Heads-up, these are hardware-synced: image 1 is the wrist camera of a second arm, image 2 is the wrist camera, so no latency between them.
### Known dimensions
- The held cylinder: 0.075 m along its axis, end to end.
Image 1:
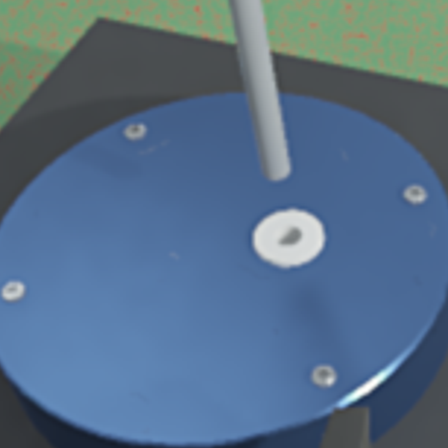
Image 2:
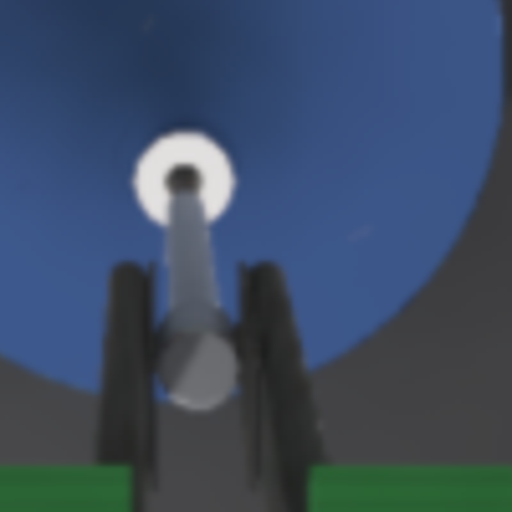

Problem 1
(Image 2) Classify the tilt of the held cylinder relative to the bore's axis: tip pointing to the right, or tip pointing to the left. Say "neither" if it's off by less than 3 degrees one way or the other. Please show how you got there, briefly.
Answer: Tip at (185, 209)
50 mm back along its center line: (193, 301)
If it were straight, that would be at (194, 299)
The difference has a component of 0.3 px to the left
At about 8.3 px/mm, that's 0.3 / 8.3 = 0.0 mm
Its back end leans asin(0.0 / 50) = 0° that way
=> neither
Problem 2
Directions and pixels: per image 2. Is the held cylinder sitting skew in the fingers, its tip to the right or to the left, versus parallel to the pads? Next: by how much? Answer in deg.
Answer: 0 degrees
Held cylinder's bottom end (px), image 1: (276, 172)
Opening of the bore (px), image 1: (288, 235)
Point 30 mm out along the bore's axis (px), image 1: (269, 139)
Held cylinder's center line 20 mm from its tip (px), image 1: (263, 102)
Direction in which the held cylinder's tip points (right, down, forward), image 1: [0.03, 0.66, 0.75]
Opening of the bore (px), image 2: (184, 182)
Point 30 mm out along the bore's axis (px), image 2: (188, 223)
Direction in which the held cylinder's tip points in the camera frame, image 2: [0.00, -0.22, 0.98]
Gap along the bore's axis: 20.6 mm
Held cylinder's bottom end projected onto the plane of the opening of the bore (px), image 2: (183, 182)
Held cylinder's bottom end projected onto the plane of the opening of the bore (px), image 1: (288, 236)
